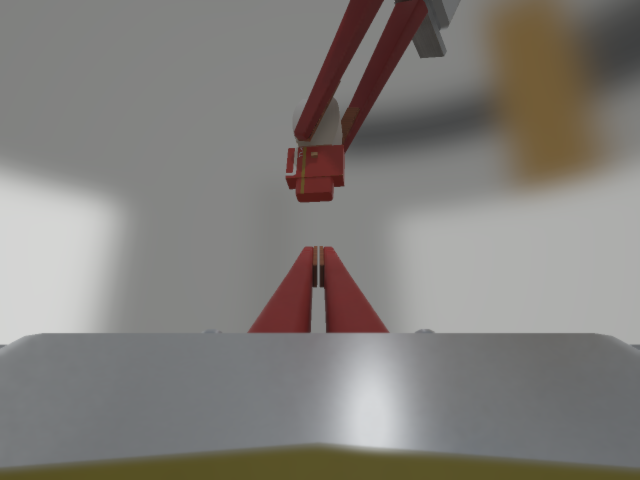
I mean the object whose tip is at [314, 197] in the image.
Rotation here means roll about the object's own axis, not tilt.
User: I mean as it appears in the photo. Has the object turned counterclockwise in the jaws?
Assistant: No
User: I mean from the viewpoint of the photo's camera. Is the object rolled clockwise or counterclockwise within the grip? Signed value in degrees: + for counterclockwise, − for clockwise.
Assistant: -23.0
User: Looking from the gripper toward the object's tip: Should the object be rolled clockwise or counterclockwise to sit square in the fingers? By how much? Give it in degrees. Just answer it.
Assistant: Clockwise, 23.0°
